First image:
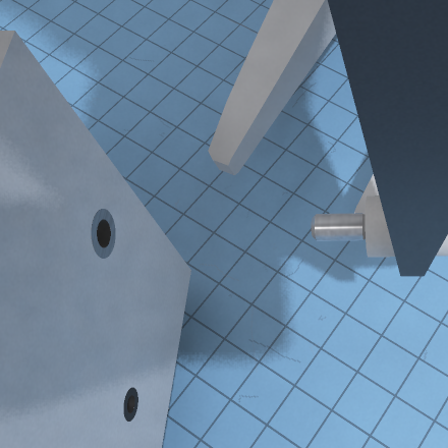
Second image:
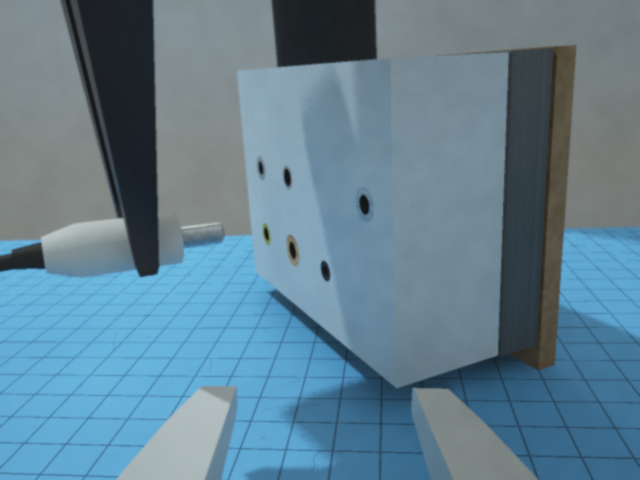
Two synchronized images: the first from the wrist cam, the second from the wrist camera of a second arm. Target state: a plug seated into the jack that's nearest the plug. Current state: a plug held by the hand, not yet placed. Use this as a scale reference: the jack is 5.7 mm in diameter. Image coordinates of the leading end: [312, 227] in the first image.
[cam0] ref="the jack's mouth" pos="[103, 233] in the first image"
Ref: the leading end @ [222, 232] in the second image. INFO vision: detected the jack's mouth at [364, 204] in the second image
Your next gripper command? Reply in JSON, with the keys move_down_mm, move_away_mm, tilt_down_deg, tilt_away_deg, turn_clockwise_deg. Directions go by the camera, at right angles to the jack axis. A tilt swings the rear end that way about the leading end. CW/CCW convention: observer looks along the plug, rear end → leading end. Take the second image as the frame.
{"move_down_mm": -0.8, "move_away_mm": 1.4, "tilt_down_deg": 2, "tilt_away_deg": 1, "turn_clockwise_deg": 0}
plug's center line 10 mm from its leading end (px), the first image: [362, 226]
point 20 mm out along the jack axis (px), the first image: [204, 233]
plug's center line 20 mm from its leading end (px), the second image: [138, 242]
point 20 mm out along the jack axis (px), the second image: [298, 215]
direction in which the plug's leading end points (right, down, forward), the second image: [0.90, -0.13, 0.41]
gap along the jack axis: 4.13 cm
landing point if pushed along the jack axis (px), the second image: [367, 207]
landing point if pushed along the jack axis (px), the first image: [106, 227]
